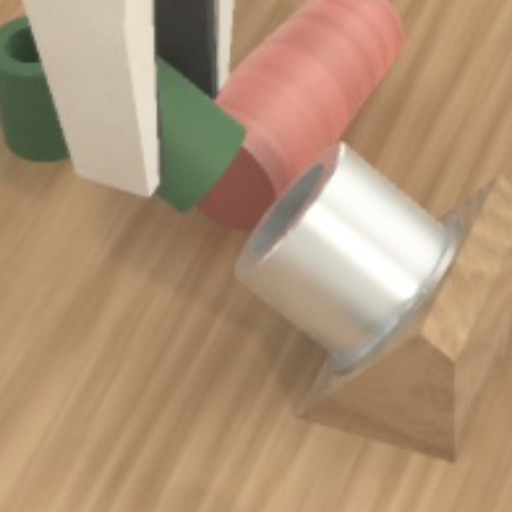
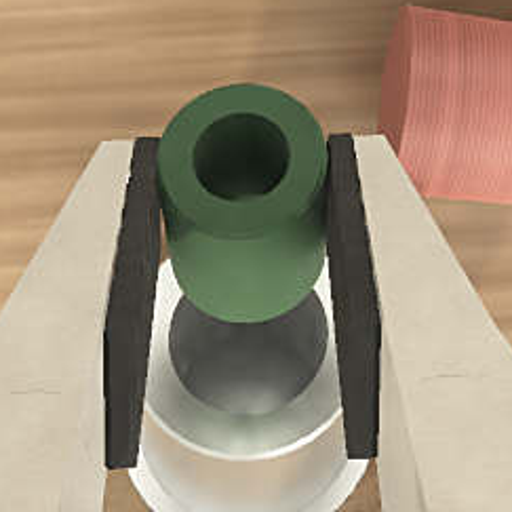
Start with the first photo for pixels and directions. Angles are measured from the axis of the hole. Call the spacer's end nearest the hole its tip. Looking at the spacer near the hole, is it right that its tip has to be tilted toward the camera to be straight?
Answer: Yes
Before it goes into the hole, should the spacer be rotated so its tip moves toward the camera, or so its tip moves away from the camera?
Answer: It should be rotated so its tip moves toward the camera.
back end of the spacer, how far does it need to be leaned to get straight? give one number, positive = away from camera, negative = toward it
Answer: +2°
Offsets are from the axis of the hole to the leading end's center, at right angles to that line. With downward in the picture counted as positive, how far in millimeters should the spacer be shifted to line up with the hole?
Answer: -2.4 mm
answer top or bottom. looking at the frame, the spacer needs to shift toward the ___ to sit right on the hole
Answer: top
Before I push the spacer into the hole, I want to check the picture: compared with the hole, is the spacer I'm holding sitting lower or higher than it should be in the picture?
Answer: lower
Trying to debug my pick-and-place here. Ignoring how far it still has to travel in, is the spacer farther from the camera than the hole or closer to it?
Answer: Farther
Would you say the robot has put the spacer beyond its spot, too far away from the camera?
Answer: Yes
